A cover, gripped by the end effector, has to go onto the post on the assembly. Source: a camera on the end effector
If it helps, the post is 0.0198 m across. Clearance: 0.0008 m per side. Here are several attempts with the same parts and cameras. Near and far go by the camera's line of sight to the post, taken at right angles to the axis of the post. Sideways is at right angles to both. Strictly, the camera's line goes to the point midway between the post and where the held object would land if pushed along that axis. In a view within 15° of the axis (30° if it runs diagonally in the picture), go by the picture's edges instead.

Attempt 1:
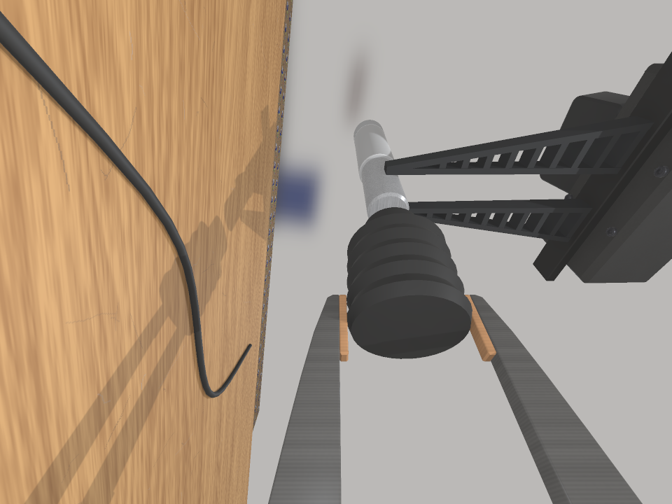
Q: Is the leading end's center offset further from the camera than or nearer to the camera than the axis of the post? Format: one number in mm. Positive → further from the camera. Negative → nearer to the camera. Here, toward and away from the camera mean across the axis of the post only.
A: 1.9
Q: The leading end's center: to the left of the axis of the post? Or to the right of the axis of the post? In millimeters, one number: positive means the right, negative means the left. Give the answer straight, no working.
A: -0.7
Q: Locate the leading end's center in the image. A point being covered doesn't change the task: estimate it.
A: x=391, y=230
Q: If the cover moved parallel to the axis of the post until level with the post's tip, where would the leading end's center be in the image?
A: x=387, y=215

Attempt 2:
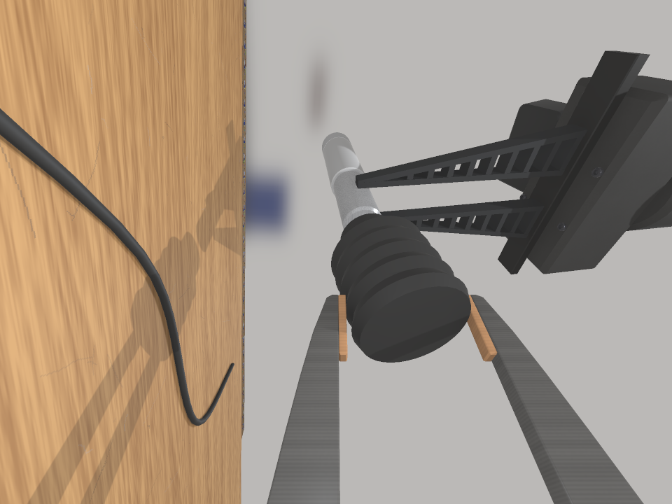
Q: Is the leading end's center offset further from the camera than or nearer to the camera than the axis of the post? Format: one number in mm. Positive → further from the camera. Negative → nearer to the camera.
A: -2.2
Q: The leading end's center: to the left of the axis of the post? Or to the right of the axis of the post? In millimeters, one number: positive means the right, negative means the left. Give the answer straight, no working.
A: -0.3
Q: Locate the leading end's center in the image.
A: x=366, y=237
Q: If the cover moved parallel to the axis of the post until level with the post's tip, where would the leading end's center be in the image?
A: x=361, y=221

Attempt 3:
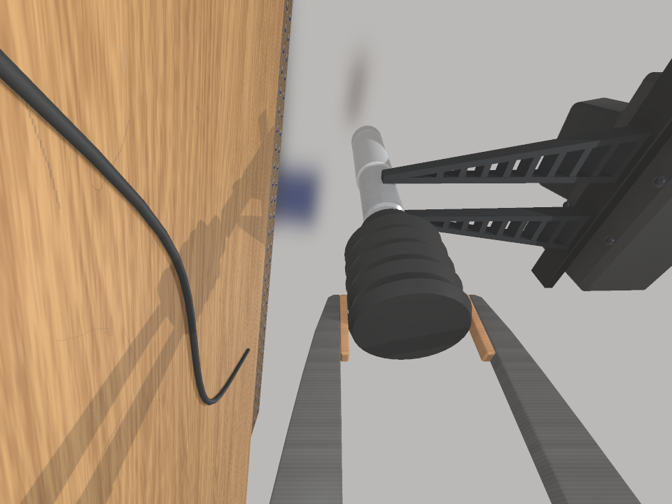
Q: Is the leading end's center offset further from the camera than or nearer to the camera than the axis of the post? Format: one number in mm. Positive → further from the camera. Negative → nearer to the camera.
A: 0.0
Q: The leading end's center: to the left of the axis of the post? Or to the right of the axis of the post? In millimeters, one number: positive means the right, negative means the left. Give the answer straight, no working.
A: 0.0
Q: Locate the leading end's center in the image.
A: x=387, y=231
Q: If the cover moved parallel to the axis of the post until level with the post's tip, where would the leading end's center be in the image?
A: x=385, y=221

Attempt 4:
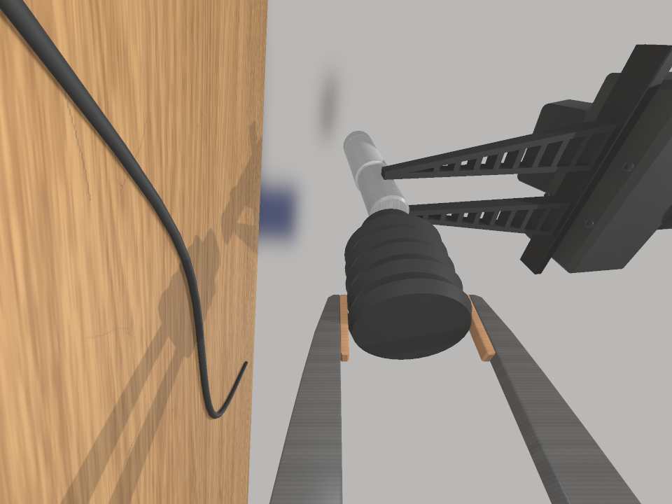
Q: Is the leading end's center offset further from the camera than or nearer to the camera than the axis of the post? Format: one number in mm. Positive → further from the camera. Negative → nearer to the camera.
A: -2.1
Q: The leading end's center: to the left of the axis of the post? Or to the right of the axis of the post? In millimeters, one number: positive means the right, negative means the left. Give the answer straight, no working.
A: -4.3
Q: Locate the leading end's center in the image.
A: x=387, y=231
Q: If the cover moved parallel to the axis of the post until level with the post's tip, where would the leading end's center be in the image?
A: x=380, y=215

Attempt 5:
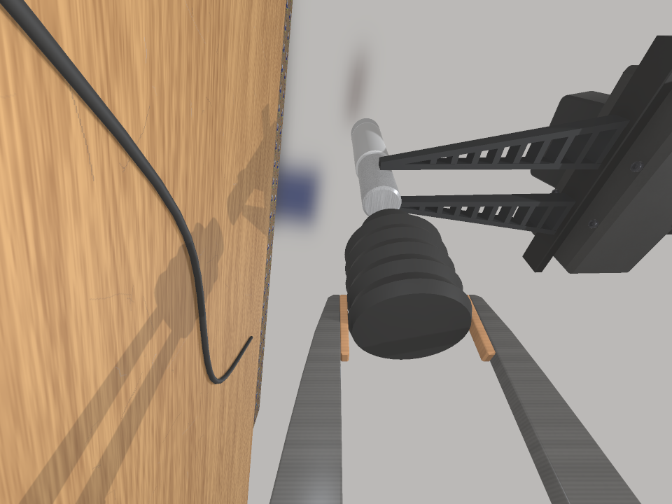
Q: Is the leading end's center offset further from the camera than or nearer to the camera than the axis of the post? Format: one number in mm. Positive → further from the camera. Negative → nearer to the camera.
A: 0.7
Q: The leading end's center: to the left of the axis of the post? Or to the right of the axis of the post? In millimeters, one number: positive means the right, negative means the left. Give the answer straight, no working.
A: -0.3
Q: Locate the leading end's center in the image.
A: x=387, y=231
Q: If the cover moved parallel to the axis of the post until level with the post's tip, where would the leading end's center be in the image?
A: x=381, y=206

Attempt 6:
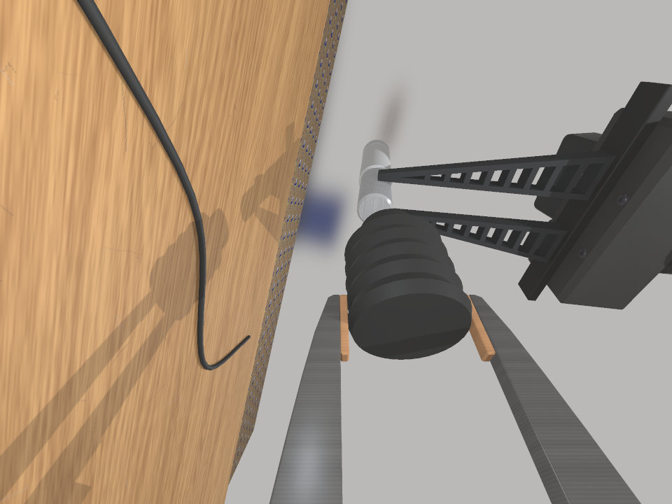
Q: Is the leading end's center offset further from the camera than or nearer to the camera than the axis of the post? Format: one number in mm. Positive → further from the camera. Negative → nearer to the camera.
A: -4.8
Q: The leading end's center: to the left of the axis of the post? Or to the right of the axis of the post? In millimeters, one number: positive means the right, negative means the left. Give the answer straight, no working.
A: 6.1
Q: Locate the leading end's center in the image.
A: x=387, y=231
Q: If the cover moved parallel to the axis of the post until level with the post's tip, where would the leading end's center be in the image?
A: x=386, y=202

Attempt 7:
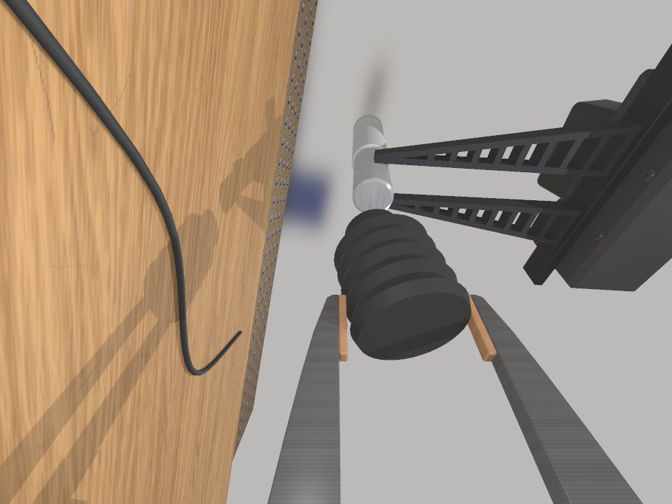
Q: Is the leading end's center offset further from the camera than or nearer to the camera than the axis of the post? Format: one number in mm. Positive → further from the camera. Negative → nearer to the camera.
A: 6.6
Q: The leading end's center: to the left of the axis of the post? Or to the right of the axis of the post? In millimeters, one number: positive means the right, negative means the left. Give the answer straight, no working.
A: -1.5
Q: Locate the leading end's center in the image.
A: x=371, y=232
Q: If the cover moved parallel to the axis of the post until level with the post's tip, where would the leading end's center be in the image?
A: x=370, y=210

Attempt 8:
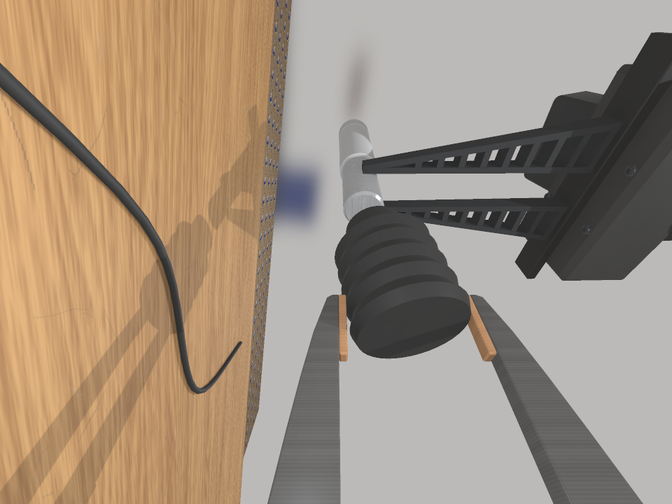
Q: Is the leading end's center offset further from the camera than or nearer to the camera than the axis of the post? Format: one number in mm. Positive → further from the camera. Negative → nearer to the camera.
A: 0.7
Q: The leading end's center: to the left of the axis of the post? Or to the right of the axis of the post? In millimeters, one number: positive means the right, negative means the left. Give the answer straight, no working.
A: 3.0
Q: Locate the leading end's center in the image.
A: x=373, y=228
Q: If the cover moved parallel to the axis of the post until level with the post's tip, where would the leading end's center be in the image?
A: x=370, y=210
